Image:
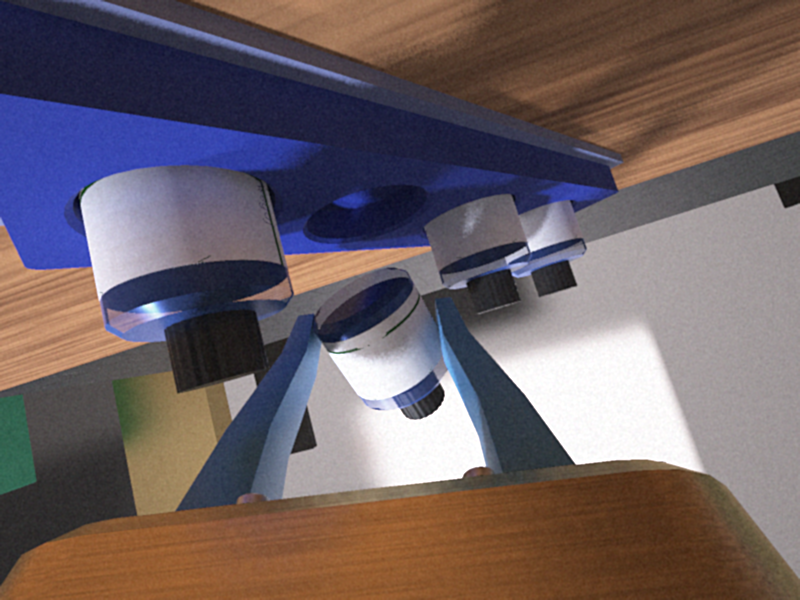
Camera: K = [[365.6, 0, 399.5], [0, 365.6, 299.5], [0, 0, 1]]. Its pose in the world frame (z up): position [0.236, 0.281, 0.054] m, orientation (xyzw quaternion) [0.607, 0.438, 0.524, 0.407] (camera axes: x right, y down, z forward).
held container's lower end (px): (356, 293)
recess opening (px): (369, 218)
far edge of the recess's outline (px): (371, 237)
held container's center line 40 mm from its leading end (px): (416, 389)
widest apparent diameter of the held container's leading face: 98 px
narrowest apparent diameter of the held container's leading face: 29 px
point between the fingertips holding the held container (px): (376, 319)
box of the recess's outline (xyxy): [307, 187, 427, 242]
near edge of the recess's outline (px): (365, 192)
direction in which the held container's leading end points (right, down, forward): [-0.46, -0.81, -0.37]
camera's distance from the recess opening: 10.9 cm
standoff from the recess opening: 0.0192 m
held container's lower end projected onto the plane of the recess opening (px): (340, 234)
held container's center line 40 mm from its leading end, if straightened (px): (393, 426)

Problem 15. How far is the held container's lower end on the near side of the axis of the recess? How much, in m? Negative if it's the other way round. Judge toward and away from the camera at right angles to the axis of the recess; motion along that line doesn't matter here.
-0.0069

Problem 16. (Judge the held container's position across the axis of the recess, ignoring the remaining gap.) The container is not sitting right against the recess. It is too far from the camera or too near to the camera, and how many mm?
Too far from the camera, by 6.9 mm.

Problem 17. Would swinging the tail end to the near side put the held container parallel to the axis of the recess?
yes

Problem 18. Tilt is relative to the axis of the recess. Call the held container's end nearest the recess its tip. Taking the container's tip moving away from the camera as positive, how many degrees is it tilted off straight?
-28°

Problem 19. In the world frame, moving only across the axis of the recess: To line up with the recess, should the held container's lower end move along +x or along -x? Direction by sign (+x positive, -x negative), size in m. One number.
-0.0059

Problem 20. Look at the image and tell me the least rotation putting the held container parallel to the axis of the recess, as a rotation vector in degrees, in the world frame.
[12, -29, 0]

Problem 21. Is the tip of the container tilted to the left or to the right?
The tip is tilted to the left.

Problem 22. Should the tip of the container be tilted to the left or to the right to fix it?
The tip should be tilted to the right.

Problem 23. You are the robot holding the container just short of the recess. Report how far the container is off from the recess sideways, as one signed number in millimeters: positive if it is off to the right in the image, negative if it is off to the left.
-9.6 mm

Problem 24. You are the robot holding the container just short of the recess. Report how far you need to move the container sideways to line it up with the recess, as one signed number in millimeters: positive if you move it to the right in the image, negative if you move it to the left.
+9.6 mm

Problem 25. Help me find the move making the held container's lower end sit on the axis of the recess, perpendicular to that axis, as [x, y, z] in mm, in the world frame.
[-5.9, 10.3, 0.0]
